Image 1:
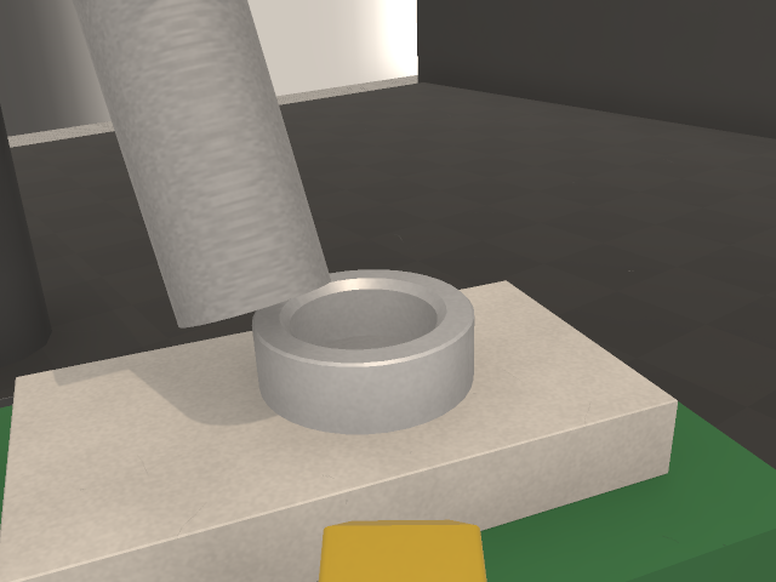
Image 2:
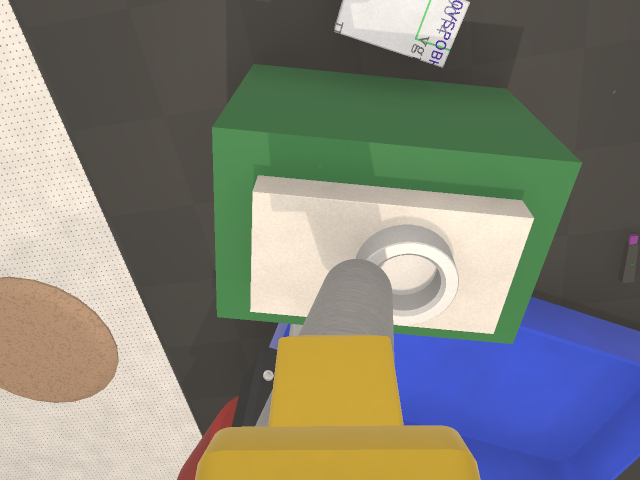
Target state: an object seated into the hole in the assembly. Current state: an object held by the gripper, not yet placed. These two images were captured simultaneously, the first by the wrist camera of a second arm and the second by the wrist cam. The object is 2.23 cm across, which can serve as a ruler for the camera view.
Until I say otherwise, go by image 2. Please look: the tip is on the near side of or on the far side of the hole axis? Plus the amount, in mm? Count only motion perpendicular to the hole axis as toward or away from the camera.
3.0 mm to the near side

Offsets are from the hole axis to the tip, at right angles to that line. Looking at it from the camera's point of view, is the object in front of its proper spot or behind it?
front

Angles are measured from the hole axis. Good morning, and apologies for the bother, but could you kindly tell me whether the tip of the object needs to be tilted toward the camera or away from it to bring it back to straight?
Toward

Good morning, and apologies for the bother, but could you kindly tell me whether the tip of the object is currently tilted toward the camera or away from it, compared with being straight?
Away
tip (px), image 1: (255, 302)
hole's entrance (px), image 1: (363, 310)
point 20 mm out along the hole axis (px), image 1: (356, 182)
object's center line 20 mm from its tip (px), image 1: (213, 166)
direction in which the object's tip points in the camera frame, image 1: [0.28, 0.95, 0.12]
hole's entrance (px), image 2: (406, 286)
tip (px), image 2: (356, 293)
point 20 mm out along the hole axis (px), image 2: (414, 327)
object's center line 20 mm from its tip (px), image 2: (352, 313)
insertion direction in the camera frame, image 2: [0.04, -0.52, 0.85]
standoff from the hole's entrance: 4.9 mm
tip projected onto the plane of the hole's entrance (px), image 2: (356, 283)
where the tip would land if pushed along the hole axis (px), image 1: (259, 333)
